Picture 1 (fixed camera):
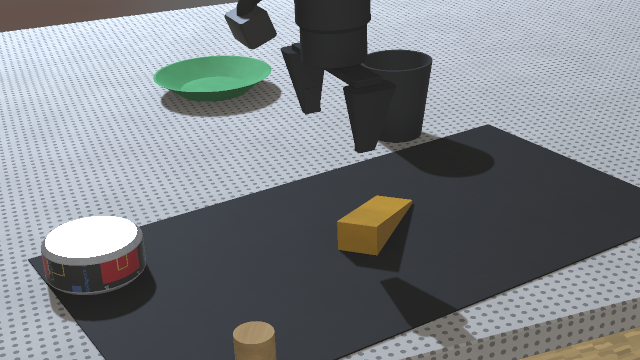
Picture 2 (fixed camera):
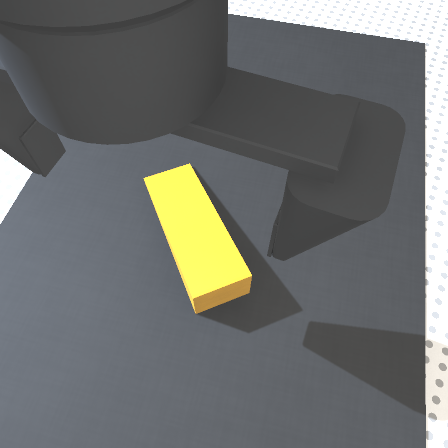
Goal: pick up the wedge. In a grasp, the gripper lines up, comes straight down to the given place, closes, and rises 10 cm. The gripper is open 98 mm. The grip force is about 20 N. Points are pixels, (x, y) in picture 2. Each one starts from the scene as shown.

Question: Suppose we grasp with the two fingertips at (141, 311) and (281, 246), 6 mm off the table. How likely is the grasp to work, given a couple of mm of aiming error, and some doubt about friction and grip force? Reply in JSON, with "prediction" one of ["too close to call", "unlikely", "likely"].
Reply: {"prediction": "likely"}

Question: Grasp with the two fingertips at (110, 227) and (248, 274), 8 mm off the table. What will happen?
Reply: A finger hits the wedge on the way in.

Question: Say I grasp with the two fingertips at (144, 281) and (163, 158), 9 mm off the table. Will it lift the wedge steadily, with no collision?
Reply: No

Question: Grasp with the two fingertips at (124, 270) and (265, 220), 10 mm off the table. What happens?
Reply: It's held firmly, and lifts cleanly.

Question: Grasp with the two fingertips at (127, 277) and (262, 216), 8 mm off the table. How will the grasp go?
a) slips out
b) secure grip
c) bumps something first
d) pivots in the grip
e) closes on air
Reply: b

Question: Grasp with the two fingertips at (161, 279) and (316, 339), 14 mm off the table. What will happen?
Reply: It slips out as the fingers close.

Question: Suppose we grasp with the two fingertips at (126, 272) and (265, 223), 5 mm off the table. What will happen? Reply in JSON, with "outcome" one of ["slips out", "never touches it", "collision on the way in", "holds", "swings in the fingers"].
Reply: {"outcome": "holds"}

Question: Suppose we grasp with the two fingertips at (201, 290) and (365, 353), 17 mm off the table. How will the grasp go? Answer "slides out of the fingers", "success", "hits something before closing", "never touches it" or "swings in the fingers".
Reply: hits something before closing

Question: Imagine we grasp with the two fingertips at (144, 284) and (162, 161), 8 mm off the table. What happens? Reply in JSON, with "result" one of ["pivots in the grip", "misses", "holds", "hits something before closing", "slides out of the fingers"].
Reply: {"result": "slides out of the fingers"}

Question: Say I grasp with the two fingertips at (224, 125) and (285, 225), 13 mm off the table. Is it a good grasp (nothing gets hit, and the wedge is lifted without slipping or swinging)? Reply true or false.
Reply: false

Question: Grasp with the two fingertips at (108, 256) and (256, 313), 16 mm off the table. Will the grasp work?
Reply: No

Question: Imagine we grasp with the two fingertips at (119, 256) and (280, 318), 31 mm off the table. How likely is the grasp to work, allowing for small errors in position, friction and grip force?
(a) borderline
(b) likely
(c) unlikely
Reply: c
